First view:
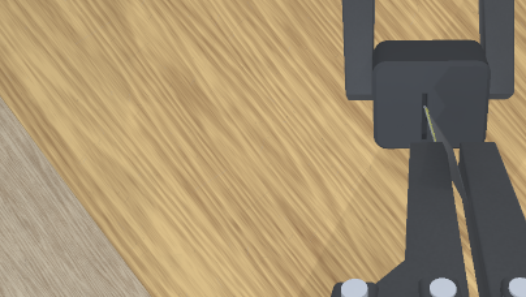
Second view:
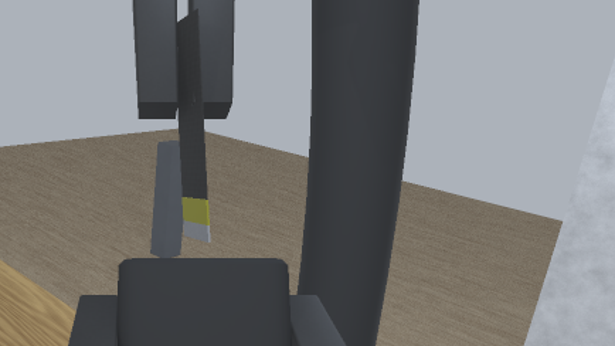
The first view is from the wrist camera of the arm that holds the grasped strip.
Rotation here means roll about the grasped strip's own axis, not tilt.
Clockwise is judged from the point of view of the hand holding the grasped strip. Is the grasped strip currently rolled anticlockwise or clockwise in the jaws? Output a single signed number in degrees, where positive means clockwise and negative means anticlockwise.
-16
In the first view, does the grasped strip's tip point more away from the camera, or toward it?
Away
